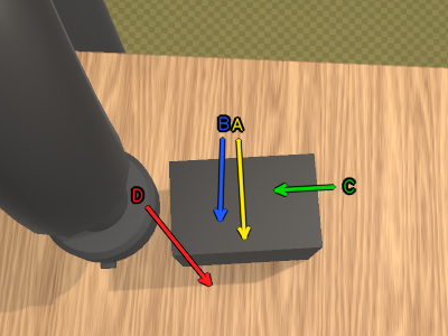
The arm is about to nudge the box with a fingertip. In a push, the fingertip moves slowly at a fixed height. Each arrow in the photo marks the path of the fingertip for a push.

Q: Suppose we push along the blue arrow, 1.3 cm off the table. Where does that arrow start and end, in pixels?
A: From (222, 139) to (220, 219)

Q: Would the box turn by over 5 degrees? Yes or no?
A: Yes
